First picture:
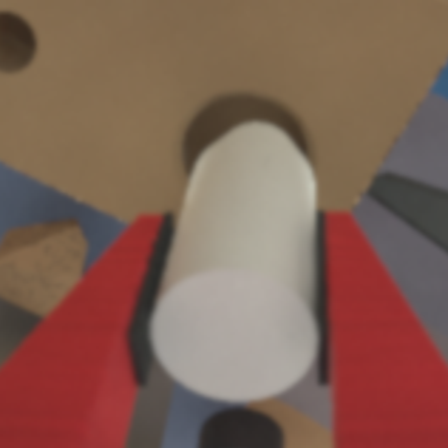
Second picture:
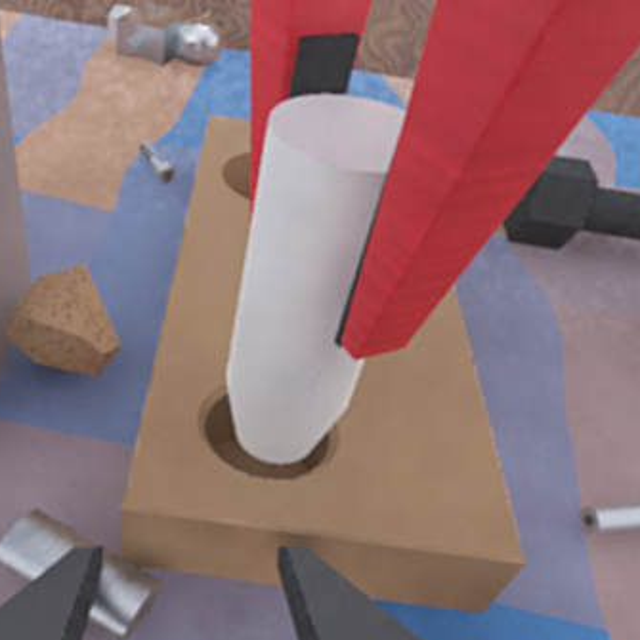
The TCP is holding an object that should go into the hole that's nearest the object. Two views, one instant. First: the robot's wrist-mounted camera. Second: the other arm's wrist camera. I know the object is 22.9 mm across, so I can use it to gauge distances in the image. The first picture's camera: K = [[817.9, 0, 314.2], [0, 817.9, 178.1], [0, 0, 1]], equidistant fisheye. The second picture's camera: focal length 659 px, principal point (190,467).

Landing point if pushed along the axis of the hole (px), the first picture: (257,158)
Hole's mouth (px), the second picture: (268,425)

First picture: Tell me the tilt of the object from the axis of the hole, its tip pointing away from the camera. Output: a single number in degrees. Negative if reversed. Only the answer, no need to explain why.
0
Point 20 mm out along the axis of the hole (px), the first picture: (236,205)
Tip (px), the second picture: (275,433)
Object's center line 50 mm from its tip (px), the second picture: (337,196)
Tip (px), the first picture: (257,158)
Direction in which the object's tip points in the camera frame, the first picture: [-0.01, -0.44, 0.90]
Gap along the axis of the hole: 0.2 mm
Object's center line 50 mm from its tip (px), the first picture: (238,301)
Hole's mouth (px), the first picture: (243,158)
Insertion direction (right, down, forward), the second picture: [-0.08, 0.64, 0.77]

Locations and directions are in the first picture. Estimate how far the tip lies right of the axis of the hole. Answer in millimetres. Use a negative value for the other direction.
2.6

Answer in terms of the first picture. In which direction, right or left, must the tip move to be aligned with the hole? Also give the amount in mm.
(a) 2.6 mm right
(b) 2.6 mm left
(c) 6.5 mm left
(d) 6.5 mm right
b
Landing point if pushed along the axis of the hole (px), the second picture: (274,434)
